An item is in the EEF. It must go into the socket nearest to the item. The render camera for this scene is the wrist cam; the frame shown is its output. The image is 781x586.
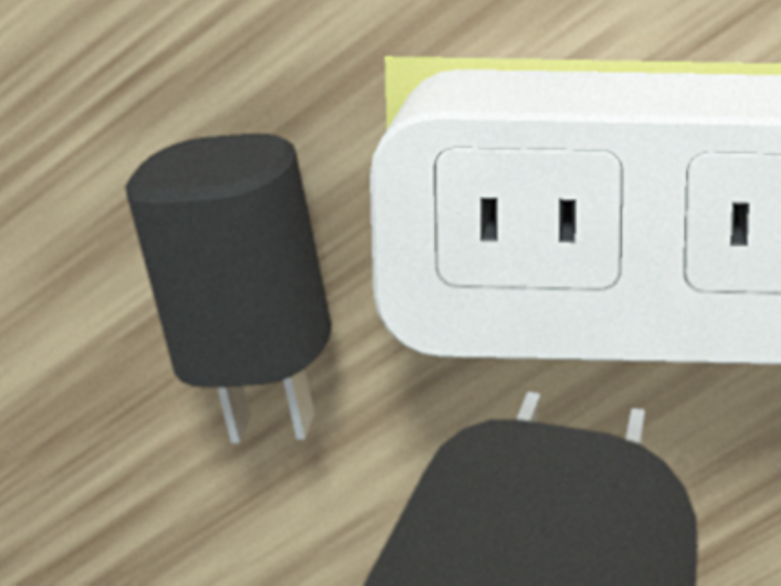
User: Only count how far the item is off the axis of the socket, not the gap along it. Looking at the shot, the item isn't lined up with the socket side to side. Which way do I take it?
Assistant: Left
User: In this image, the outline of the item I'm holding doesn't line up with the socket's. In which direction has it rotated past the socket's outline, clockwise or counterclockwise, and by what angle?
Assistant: Clockwise, 4°.
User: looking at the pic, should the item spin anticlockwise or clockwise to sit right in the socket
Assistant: anticlockwise
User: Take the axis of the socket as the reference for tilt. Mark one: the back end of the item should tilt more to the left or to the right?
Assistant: right
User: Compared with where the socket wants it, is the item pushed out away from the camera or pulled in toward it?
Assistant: Pushed out
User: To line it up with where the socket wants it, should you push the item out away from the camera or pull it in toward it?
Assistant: Pull in
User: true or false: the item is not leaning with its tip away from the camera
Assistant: false
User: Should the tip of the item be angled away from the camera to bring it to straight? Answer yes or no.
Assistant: no
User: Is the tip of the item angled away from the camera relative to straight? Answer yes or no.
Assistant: yes
